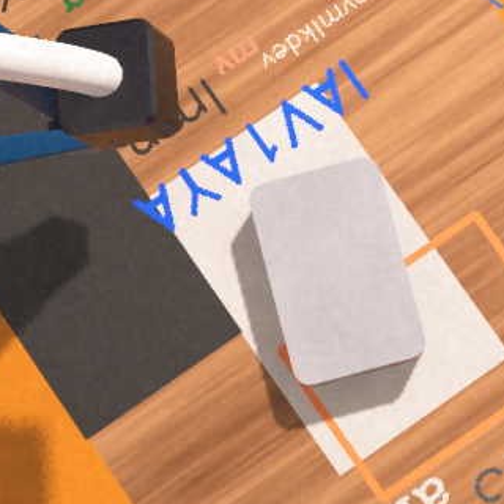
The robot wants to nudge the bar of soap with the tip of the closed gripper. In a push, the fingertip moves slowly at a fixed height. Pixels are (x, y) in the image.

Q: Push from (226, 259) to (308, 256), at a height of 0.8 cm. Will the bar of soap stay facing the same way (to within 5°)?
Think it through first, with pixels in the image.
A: In the image, it goes mostly right.
The center of mass is at (337, 273).
The push's line passes above the center of mass.
Pushing right, above the center of mass, turns it clockwise.
Answer: No.
